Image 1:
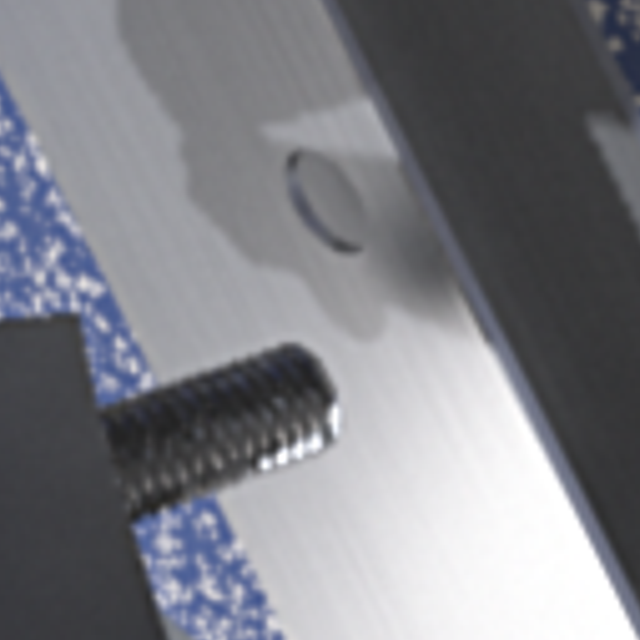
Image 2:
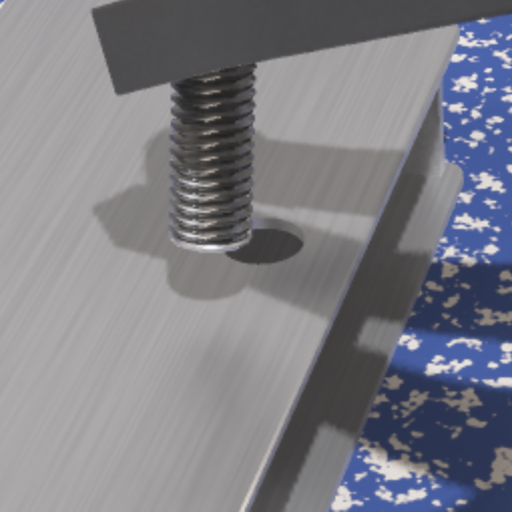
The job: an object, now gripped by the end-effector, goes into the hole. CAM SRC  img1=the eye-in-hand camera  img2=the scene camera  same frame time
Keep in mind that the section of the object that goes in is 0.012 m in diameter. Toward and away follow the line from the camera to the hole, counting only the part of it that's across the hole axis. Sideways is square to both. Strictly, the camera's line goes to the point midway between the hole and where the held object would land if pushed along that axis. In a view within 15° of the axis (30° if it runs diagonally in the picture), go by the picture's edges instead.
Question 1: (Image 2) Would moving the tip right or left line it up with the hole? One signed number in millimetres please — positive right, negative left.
7.4
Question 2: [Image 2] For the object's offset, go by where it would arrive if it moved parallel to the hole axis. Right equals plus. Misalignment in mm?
-7.4 mm
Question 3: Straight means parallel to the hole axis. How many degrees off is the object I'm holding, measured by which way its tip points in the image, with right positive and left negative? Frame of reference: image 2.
-5°
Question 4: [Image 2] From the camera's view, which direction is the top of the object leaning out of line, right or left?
Right
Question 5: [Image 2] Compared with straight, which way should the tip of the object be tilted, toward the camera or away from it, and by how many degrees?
Away from the camera, 12°
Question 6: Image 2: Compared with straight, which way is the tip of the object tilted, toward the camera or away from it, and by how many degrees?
Toward the camera, 12°
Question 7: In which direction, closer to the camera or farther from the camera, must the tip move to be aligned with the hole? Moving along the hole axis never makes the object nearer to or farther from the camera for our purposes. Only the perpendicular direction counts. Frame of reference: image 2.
Farther
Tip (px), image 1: (309, 395)
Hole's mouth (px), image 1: (325, 201)
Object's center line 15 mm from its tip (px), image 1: (186, 438)
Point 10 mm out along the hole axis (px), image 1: (253, 245)
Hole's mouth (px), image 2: (262, 240)
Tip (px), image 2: (210, 238)
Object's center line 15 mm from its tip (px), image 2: (212, 137)
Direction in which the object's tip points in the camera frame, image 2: [0.00, 0.96, 0.29]
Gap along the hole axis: 11.0 mm
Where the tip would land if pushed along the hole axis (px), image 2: (215, 302)
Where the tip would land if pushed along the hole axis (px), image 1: (384, 344)
